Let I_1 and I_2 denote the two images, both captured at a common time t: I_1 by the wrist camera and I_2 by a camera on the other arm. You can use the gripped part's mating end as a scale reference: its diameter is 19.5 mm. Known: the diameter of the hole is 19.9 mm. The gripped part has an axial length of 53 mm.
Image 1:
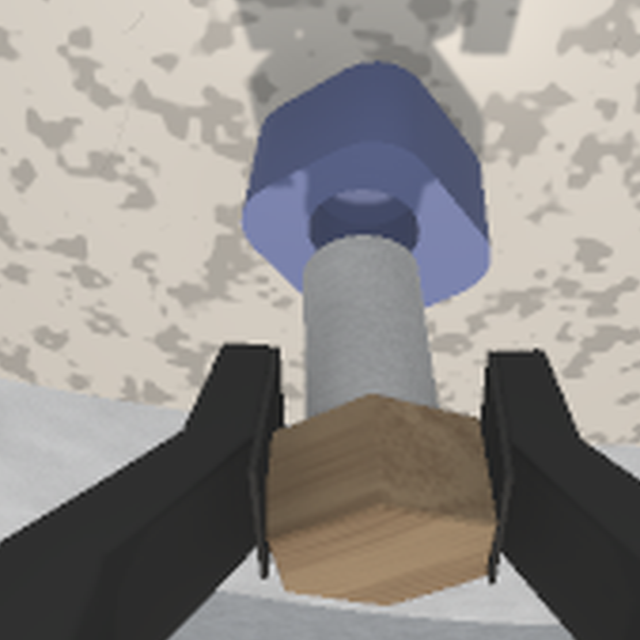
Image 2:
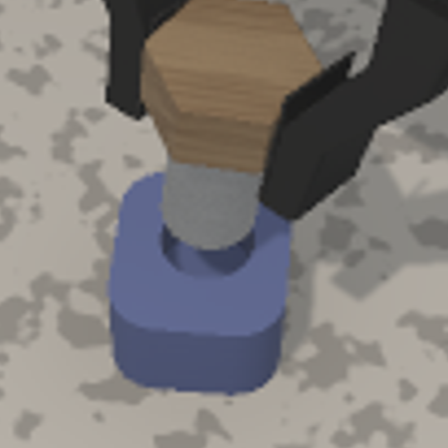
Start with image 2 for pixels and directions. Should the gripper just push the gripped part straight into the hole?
No. Tilt the gripped part's tail end 4.2° left and 3.2° farther from the camera, pivoting on its leading end. Then guide it straight in.
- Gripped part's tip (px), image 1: [361, 277]
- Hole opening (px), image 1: [363, 232]
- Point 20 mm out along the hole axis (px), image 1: [359, 316]
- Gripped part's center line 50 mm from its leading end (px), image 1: [383, 546]
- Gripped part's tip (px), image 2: [208, 209]
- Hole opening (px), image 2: [207, 240]
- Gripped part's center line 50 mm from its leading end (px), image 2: [233, 63]
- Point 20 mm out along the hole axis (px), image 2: [209, 184]
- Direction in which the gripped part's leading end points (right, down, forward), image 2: [-0.08, 0.55, 0.83]
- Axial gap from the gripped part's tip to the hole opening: 11.1 mm
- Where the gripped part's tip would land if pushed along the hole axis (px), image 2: [207, 239]
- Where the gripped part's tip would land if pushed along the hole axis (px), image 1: [363, 231]
